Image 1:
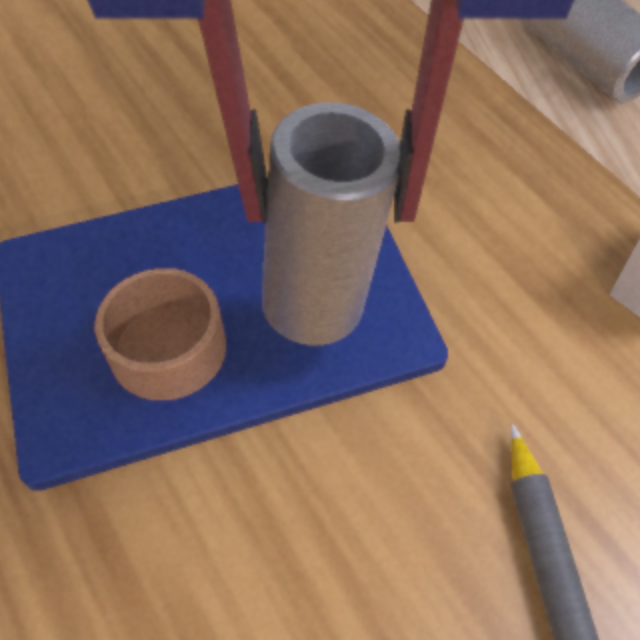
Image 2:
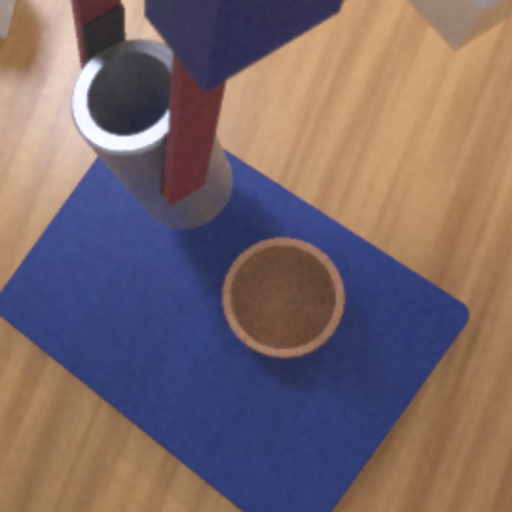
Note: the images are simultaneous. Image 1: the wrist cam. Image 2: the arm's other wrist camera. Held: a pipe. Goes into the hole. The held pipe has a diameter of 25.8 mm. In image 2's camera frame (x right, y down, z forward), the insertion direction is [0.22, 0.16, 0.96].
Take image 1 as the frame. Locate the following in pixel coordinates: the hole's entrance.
[157, 316]
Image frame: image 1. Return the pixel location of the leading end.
[312, 301]
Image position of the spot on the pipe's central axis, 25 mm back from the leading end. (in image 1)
[322, 238]
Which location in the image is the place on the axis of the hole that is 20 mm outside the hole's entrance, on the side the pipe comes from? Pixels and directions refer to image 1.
[140, 268]
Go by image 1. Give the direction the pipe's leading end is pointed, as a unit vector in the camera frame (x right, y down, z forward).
[-0.11, 0.53, 0.84]
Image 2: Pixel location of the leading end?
[185, 183]
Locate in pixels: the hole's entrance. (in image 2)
[282, 296]
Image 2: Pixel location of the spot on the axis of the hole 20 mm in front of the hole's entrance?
[279, 288]
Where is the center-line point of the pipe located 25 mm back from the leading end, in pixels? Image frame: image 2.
[163, 148]
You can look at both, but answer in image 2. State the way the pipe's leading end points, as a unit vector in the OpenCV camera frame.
[0.27, 0.25, 0.93]
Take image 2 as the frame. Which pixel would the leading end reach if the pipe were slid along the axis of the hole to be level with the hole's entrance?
[187, 186]
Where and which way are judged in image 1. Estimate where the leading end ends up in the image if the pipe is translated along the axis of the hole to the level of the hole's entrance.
[313, 308]
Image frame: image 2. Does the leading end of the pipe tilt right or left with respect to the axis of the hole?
right
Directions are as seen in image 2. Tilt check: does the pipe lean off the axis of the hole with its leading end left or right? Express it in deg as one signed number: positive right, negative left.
3
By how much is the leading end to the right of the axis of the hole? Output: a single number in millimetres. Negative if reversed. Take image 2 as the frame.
-25
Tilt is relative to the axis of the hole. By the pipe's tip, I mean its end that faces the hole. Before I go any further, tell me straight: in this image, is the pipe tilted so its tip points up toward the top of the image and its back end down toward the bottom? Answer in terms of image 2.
No
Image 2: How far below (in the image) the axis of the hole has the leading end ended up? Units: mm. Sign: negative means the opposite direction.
-31
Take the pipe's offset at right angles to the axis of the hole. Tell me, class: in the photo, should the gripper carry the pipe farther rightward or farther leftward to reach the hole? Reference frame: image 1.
It should carry it farther leftward.
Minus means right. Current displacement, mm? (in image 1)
-39 mm
